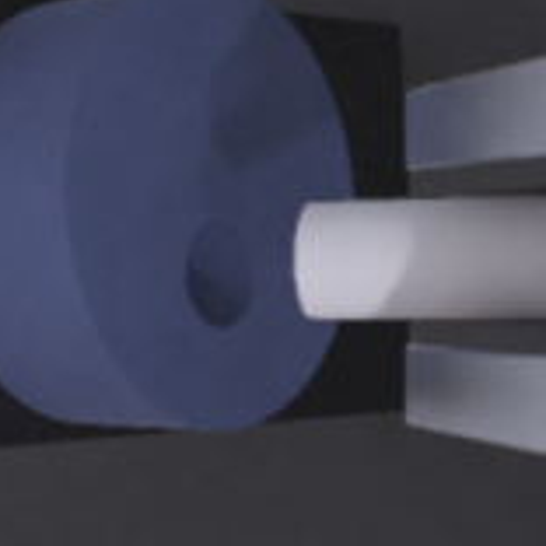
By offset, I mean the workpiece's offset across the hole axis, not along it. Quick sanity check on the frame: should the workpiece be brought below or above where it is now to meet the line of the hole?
Below

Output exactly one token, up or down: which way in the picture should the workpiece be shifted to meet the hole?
down

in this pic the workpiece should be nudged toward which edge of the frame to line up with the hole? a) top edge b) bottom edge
b

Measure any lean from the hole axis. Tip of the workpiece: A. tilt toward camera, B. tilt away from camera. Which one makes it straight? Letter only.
B

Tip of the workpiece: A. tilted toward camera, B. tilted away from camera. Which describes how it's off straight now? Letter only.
A

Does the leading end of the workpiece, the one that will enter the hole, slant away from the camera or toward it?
toward

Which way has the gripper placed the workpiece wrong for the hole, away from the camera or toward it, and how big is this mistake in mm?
Toward the camera, 10 mm.

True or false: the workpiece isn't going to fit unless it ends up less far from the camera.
False

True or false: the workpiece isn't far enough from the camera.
True

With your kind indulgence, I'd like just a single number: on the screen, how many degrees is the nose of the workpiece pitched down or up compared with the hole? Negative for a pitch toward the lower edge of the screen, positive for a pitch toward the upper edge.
+2°
